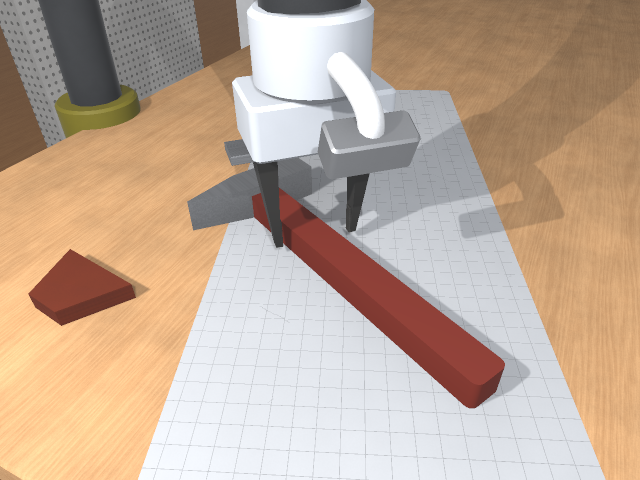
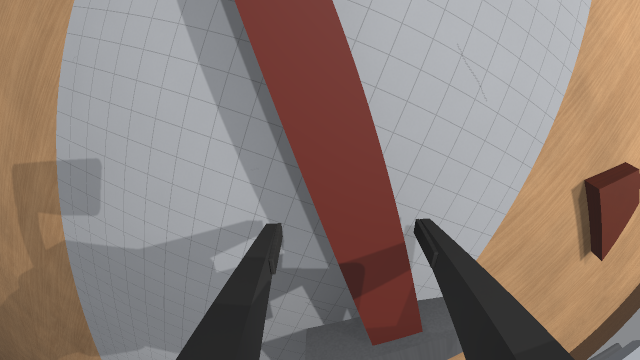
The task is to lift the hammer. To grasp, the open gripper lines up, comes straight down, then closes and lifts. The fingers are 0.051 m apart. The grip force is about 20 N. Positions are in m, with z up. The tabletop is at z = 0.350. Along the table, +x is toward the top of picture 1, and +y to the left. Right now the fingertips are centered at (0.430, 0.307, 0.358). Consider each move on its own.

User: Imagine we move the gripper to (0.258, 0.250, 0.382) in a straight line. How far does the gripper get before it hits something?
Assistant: About 0.054 m

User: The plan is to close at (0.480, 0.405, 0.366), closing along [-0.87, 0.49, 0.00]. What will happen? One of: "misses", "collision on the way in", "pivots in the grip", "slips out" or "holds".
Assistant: misses

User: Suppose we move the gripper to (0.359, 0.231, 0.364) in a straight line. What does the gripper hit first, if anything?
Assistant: The hammer
